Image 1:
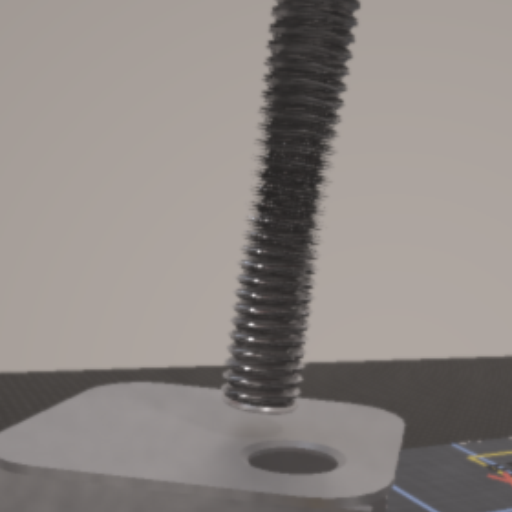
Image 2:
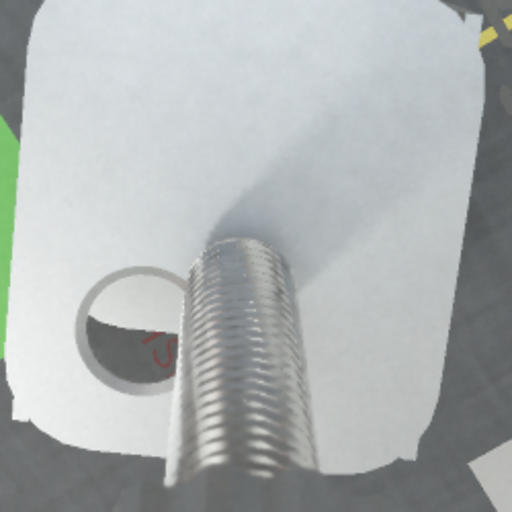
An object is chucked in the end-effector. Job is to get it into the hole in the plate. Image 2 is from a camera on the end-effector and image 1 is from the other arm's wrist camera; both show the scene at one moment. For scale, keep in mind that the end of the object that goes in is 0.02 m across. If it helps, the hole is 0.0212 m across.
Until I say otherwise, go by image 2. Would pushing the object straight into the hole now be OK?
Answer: Not yet. Tilt the object's tail end 5 degrees to the near side, pivoting on its tip. Move the object 17 mm left and 12 mm to the far side. Then push it straight in.
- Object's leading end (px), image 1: (259, 403)
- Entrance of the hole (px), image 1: (293, 456)
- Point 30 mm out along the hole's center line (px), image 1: (301, 329)
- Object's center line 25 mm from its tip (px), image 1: (272, 306)
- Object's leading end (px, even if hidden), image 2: (240, 287)
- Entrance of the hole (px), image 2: (143, 331)
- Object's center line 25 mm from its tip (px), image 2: (241, 345)
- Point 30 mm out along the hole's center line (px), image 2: (130, 391)
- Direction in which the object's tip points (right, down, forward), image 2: [0.00, -0.30, 0.95]
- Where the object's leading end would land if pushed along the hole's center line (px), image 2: (240, 275)
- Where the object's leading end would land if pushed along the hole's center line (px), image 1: (257, 431)
